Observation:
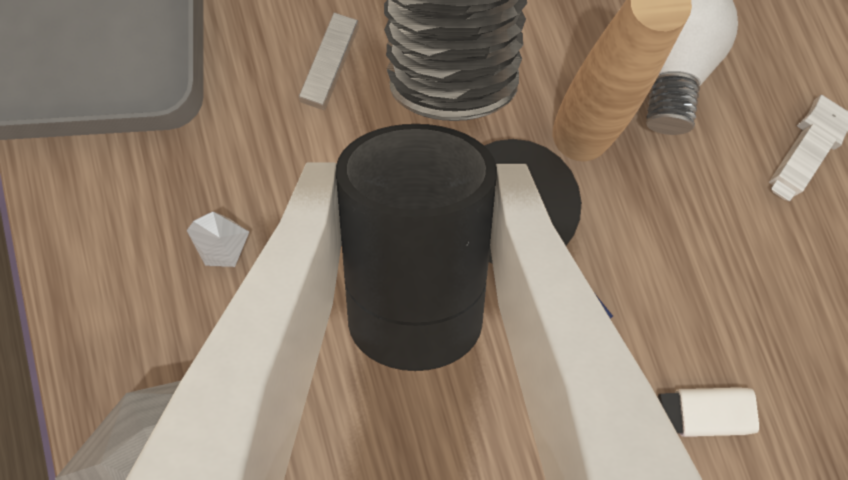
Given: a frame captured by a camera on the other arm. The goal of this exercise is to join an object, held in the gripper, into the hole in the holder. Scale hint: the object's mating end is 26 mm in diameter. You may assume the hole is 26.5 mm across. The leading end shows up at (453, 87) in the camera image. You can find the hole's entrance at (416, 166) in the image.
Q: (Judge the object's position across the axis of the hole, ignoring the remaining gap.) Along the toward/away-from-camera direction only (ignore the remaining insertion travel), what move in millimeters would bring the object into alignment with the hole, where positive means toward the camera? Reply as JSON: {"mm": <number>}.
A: {"mm": 13.4}

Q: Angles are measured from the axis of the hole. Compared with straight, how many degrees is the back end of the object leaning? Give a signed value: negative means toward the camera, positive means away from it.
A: -2°

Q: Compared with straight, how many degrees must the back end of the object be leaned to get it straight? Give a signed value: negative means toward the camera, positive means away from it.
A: +2°

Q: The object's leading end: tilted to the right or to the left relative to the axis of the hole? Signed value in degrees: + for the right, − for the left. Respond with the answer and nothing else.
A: 1

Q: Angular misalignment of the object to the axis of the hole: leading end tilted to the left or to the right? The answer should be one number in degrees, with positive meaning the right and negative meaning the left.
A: 1

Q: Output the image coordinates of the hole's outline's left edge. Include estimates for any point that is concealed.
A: (347, 164)

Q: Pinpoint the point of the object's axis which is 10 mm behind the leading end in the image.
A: (454, 40)

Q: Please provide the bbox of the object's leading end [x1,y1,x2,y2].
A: [393, 57, 513, 120]

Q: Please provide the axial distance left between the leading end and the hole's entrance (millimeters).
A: 9.8 mm

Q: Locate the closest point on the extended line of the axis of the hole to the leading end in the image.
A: (416, 122)

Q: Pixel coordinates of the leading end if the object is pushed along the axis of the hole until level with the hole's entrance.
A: (451, 129)
